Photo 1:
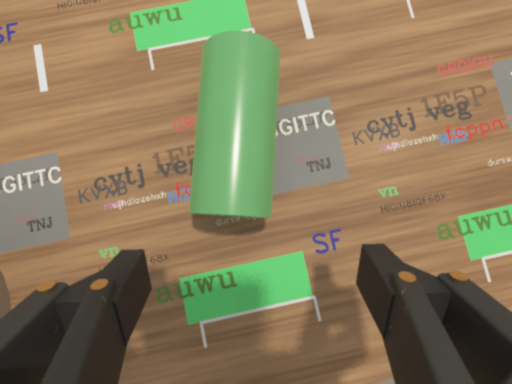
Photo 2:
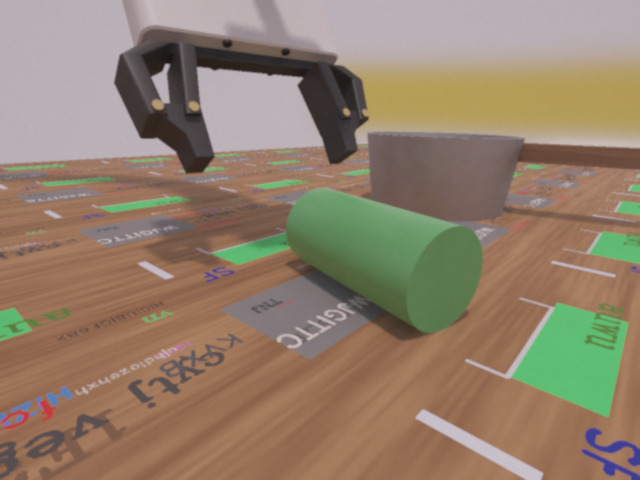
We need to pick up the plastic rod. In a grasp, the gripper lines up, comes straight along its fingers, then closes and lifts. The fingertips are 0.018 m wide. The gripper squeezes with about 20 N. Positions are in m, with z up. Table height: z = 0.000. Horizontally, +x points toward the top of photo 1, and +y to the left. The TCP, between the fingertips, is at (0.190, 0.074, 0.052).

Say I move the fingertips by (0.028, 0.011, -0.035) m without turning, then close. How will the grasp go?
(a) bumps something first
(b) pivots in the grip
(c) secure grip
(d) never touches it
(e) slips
c
